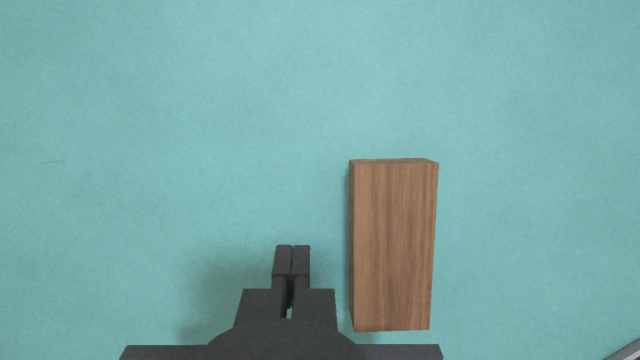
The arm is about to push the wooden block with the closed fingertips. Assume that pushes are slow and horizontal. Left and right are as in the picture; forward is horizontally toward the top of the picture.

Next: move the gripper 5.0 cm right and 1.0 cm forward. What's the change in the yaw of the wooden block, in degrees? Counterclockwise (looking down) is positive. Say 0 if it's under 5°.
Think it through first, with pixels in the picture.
The push goes from (293, 261) to (386, 244).
In the picture, it goes mostly right.
The center of mass is at (389, 244).
The push's line passes through the center of mass.
Pushing right, through the center of mass, slides it with almost no turn.
Answer: 0
